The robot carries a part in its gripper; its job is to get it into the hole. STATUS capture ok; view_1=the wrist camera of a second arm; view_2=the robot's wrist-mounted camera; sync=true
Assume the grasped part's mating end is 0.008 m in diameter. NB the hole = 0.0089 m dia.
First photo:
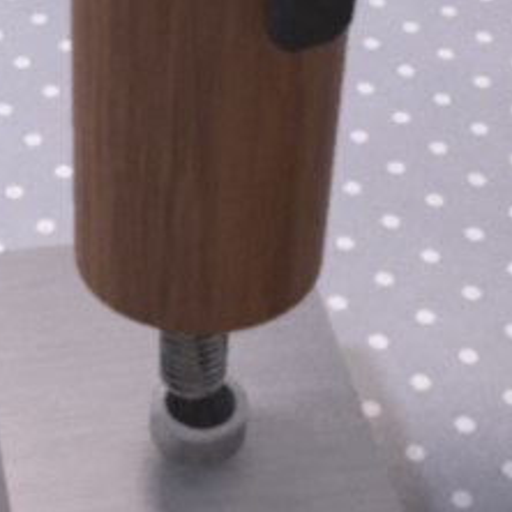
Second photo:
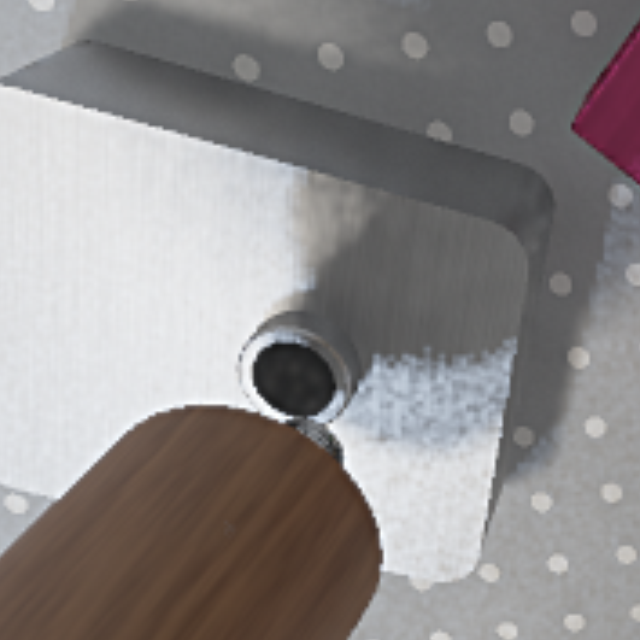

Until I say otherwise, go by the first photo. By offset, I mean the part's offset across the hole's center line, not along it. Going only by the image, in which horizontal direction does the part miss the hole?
Leftward

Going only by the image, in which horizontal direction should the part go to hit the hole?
Rightward

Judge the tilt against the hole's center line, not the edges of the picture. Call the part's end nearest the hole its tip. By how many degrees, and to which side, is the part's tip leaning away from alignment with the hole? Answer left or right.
2 degrees, right

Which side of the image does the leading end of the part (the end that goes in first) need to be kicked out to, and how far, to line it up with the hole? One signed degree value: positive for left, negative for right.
2°

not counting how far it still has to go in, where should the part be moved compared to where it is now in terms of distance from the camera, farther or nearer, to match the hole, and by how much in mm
farther, 4.9 mm

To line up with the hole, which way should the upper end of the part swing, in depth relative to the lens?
Toward the lens
